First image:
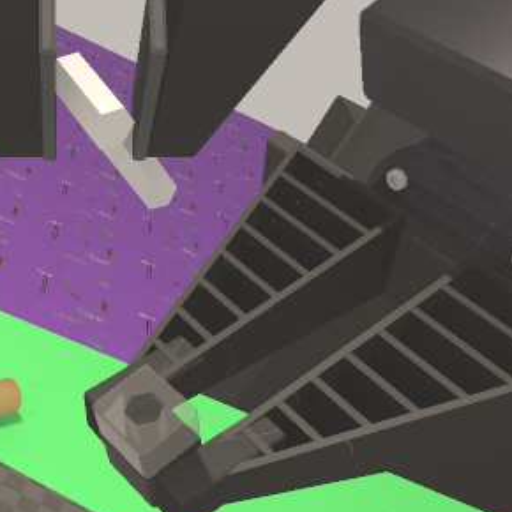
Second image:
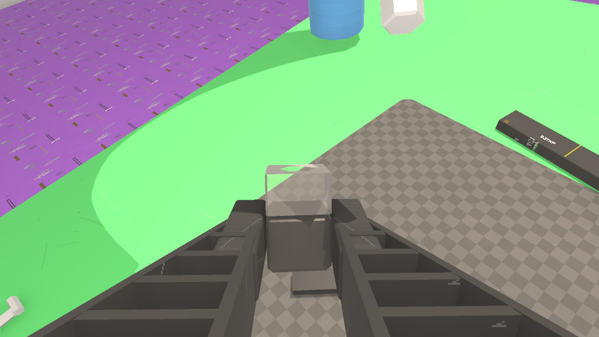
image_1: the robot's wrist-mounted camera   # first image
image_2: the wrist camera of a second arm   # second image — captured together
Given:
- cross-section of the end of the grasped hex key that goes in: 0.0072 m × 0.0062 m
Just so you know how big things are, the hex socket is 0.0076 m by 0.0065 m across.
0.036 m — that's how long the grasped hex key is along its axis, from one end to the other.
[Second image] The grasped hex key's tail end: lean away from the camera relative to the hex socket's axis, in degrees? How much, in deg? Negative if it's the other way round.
21
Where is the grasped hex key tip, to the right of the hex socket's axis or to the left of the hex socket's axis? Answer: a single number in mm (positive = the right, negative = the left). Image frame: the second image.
21
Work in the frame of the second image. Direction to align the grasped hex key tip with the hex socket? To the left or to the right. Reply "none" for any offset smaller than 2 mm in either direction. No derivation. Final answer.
left
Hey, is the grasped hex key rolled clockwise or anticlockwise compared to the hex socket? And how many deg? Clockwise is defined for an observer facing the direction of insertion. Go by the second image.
13° clockwise
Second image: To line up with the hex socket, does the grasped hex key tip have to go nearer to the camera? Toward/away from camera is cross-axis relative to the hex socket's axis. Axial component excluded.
no
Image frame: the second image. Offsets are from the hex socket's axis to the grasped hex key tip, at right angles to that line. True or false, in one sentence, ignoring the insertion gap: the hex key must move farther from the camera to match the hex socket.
True, it must move farther from the camera.
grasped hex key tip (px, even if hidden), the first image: (159, 193)
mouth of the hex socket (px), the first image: (143, 407)
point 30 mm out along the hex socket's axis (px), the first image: (123, 310)
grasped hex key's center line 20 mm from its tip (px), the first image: (112, 131)
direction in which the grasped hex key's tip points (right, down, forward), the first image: [0.47, 0.36, 0.80]
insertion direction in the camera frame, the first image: [0.19, 0.59, 0.79]
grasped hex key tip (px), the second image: (403, 25)
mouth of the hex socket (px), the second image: (296, 168)
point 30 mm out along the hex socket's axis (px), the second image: (294, 39)
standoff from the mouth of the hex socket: 28 mm
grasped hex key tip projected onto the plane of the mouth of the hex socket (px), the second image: (397, 186)
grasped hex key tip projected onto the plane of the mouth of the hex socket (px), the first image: (172, 291)
